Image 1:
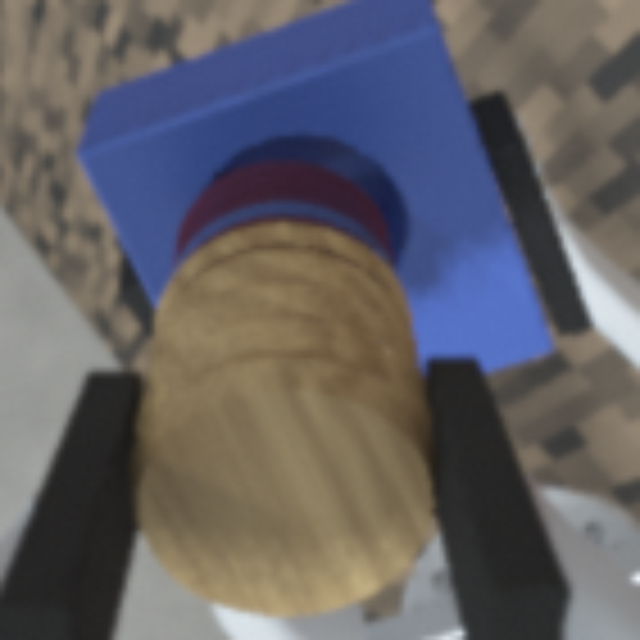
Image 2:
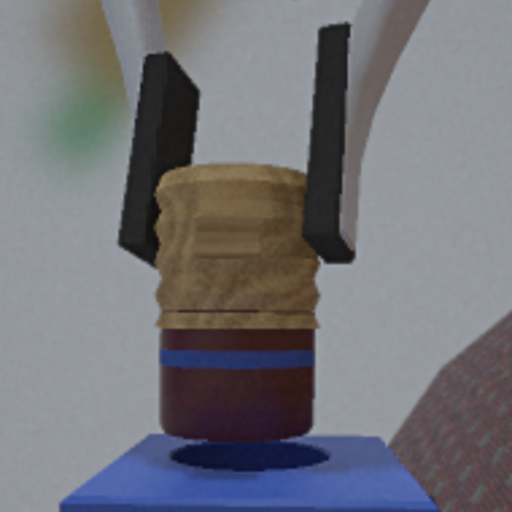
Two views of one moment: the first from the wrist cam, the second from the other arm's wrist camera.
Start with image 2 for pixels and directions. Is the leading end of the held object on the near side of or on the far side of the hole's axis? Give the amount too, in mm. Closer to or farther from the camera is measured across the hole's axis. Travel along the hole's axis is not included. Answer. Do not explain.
1 mm to the far side
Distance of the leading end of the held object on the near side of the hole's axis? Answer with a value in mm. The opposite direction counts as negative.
-1
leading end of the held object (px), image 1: [283, 250]
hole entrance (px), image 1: [301, 232]
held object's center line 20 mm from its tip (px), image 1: [284, 342]
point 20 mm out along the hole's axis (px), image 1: [305, 318]
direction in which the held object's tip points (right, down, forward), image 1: [-0.02, -0.39, 0.92]
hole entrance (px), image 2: [250, 453]
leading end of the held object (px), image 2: [237, 429]
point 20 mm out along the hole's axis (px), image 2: [250, 345]
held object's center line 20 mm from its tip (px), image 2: [237, 321]
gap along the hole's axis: 4 mm
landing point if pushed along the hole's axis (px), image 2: [237, 452]
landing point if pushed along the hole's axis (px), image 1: [283, 233]
